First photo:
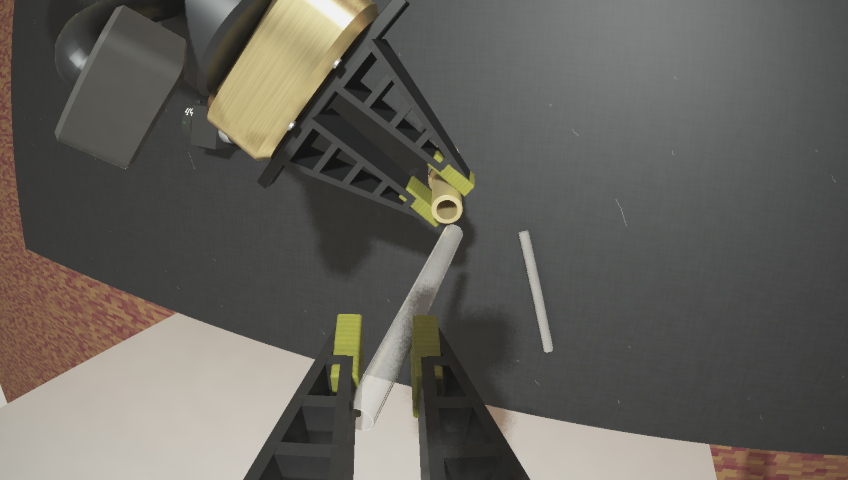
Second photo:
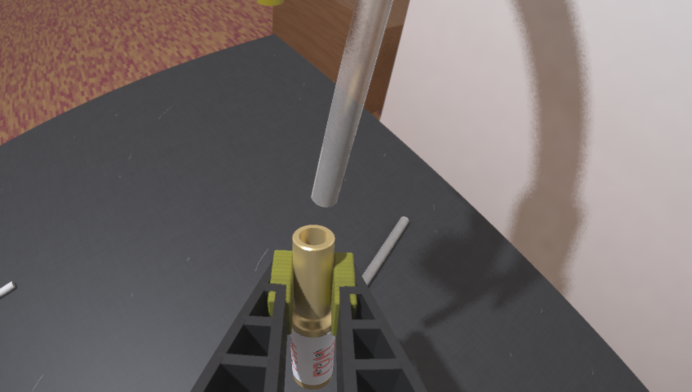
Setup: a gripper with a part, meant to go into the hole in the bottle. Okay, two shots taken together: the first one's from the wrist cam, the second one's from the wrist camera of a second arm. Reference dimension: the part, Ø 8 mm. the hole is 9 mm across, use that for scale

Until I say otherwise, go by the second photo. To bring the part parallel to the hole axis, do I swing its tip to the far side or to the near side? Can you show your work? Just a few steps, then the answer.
If it were straight, the part would be seen about 59° from end-on
It's seen about 49° from end-on
Its rear end leans 59 - 49 = 10° to the near side, so its tip points to the far side
Final answer: near side

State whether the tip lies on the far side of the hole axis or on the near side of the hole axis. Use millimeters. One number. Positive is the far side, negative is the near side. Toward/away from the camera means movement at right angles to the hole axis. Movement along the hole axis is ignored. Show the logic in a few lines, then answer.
The second photo: tip at [324, 198], hole at [313, 236]
The first photo: tip at [453, 233], hole at [447, 209]
Let g be the gap along the axis, d the offset away from the second photo's camera, and s the offset to the right in the second photo
s ≈ 2.9 mm
In the second photo it looks 11.6 mm out along the axis: 0.8 g + 0.59 d - 0.01 s = 11.6
In the first photo it looks 2.1 mm across the axis (right is positive): 0.73 d - 0.68 s = 2.1
Solving: g = 10.4 mm, d = 5.6 mm
Final answer: 5.6

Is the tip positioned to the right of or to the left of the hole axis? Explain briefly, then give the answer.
Tip at [324, 198], hole at [313, 236]
Gap along the axis ≈ 10.3 mm
Pushed straight in, it lands at [323, 226]
Its miss has a component of 9.4 px right
Scale that way ≈ 3.2 px/mm
Offset = 9.4 / 3.2 = 2.9 mm
Final answer: right

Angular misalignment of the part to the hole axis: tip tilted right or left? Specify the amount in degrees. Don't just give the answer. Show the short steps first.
Tip at [324, 198]
50 mm back along its center line: [363, 41]
If it were straight, that would be at [331, 29]
The difference has a component of 30.4 px right
At about 4.08 px/mm, that's 30.4 / 4.08 = 7.5 mm
Its rear end leans asin(7.5 / 50) = 9° that way, so its tip points left
Final answer: 9° left
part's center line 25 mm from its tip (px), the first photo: [438, 263]
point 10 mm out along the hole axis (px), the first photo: [447, 220]
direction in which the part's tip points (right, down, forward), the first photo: [0.27, -0.44, 0.86]
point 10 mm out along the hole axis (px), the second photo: [314, 208]
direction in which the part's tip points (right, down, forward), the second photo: [-0.22, 0.73, 0.64]
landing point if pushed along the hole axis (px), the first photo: [452, 222]

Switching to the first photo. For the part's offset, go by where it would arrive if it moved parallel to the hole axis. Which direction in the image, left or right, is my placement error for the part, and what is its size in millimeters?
Right, 2.0 mm

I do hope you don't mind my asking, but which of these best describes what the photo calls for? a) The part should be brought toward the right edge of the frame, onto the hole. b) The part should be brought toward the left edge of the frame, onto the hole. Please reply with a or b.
b
